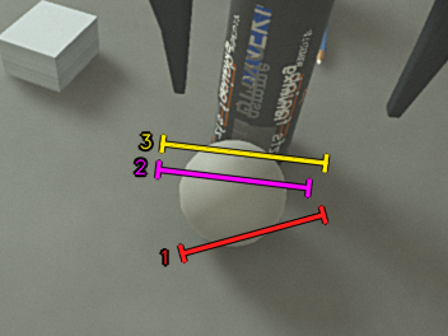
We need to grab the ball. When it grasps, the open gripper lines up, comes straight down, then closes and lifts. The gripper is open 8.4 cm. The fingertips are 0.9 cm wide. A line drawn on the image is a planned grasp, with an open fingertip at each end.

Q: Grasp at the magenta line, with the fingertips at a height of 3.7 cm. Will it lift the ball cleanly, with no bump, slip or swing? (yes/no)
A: yes
